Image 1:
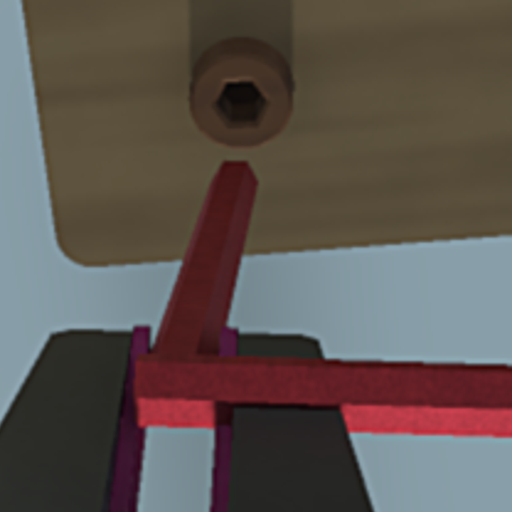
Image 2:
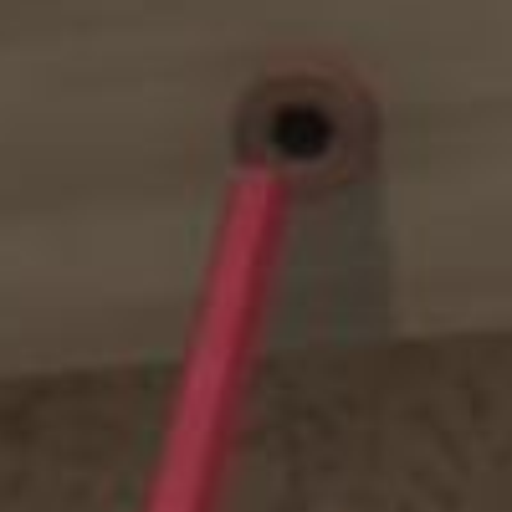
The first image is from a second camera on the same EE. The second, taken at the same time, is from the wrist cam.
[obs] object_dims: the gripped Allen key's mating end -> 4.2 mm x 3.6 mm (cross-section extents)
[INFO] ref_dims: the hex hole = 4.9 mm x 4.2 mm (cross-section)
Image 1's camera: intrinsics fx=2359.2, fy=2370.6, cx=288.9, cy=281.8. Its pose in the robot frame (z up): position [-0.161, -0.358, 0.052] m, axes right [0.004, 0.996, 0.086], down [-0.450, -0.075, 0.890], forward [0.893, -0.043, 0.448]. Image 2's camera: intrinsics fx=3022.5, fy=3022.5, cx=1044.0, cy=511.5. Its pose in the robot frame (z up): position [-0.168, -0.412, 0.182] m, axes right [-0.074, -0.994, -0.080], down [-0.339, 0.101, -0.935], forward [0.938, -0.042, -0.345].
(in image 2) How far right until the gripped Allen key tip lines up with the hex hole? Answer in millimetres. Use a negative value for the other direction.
0
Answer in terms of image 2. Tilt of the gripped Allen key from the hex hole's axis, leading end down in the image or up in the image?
up
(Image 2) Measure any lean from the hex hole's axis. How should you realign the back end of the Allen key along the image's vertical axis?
Tilt it up
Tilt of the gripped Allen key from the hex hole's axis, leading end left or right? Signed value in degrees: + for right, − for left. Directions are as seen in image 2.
-0.8
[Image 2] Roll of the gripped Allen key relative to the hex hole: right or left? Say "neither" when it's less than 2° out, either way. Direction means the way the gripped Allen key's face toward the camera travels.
right
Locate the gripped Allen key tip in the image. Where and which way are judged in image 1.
(235, 180)
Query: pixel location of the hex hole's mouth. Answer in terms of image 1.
(240, 103)
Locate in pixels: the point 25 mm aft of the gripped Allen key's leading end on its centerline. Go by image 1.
(221, 226)
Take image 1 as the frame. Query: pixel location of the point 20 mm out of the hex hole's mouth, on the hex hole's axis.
(235, 190)
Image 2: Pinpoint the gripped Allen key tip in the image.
(260, 191)
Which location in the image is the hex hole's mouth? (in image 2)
(300, 135)
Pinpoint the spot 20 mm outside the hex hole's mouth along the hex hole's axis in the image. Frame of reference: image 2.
(252, 203)
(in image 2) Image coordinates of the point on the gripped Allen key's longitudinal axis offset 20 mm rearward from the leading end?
(220, 356)
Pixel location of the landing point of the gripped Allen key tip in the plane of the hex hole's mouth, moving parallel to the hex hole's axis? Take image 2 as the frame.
(302, 133)
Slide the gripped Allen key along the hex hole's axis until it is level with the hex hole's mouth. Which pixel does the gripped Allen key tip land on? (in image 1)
(239, 104)
